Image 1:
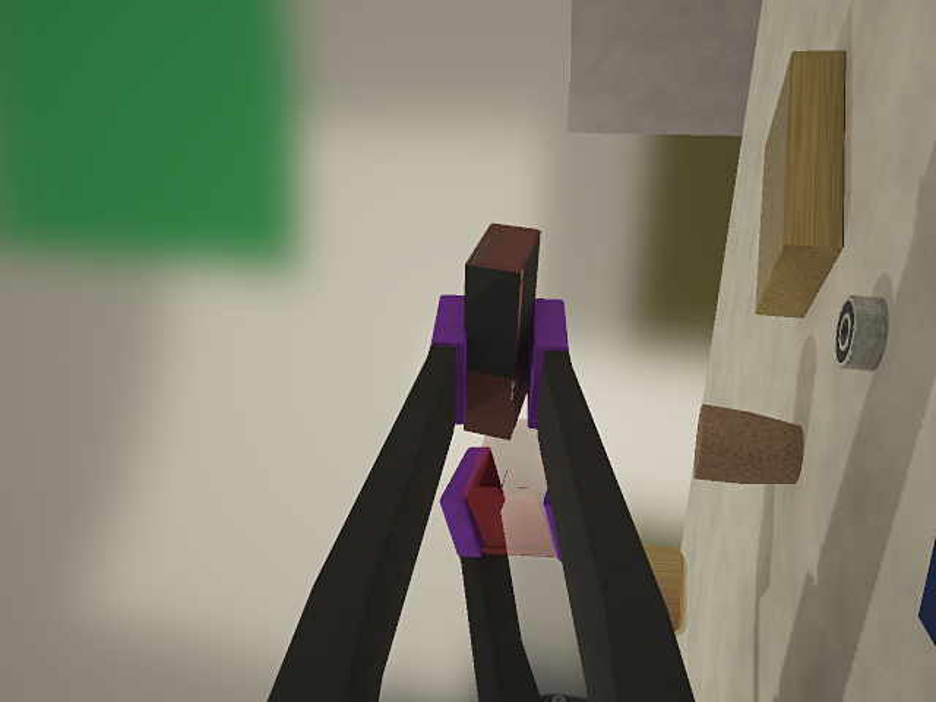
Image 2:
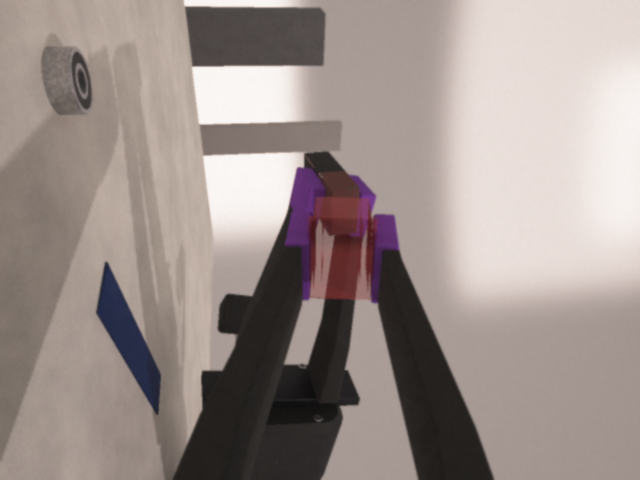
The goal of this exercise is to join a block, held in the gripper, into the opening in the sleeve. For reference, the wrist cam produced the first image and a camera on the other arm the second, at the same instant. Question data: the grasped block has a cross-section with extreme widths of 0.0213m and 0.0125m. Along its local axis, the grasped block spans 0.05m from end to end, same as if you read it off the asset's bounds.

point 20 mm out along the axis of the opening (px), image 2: (341,212)
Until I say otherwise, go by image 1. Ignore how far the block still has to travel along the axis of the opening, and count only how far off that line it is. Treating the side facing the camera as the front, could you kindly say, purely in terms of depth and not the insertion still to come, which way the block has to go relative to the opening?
Toward the front
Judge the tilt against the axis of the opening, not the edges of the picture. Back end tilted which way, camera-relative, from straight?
Toward the camera.
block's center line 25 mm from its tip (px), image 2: (328,190)
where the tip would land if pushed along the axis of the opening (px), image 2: (344,225)
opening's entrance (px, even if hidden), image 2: (341,231)
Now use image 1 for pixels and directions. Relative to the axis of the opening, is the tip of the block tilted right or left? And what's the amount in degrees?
16° left
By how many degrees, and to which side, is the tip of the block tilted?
16° to the left
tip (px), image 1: (496,411)
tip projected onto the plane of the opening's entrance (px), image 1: (509,447)
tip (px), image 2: (344,212)
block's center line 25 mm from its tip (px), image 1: (500,335)
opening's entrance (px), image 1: (511,453)
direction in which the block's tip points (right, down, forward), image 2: [0.25, 0.47, -0.85]
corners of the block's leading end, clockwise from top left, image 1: (486,386), (524,393), (507,440), (467,431)
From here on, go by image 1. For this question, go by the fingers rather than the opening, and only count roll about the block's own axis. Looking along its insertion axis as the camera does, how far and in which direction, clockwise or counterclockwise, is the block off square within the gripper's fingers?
It's 13° clockwise off square in the fingers.
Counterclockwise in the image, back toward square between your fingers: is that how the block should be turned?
Yes
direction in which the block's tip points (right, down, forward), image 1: [-0.01, 0.81, 0.59]
